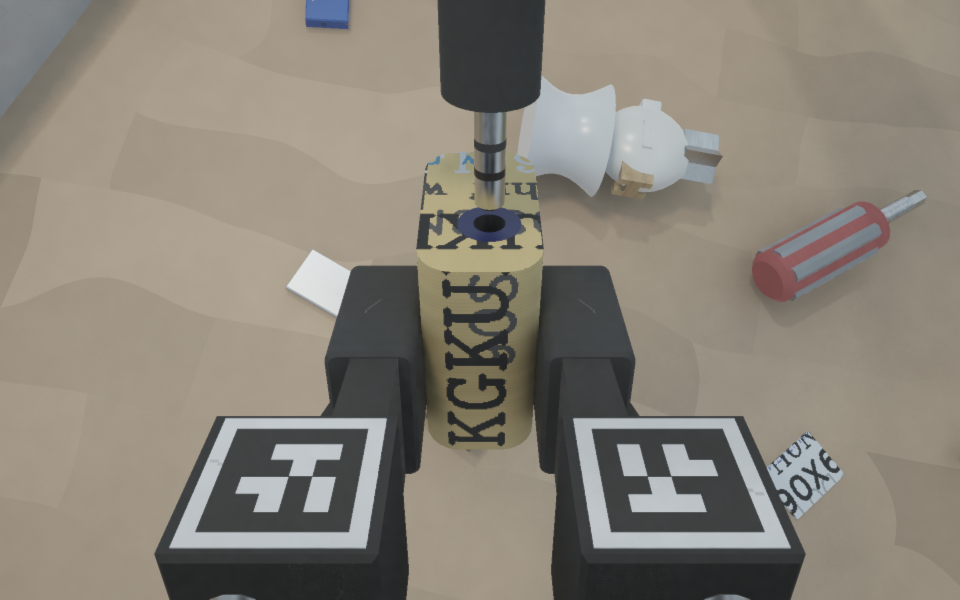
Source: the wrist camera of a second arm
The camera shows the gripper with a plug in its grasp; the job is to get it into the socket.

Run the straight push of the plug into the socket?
Yes. It's lined up and straight, so slide it straight in.
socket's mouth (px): (489, 223)
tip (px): (489, 205)
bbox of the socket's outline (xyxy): [473, 214, 505, 232]
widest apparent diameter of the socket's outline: 32 px
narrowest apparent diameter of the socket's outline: 18 px
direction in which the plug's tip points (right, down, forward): [0.00, 0.77, 0.63]
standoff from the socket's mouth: 2.5 mm
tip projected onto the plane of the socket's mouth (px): (489, 223)
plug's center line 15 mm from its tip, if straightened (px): (490, 81)
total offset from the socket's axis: 0.0 mm
